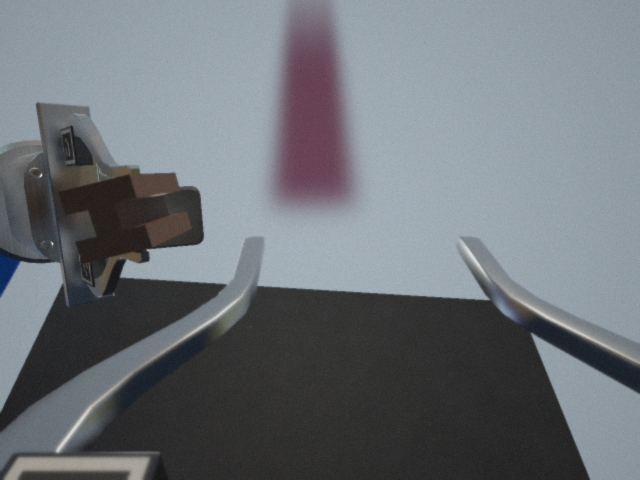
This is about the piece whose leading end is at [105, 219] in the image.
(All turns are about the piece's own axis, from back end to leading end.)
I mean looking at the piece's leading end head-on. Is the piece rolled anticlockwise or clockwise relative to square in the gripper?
anticlockwise
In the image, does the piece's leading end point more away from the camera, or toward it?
toward
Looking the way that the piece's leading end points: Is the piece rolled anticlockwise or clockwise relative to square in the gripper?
clockwise
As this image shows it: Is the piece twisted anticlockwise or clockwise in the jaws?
anticlockwise
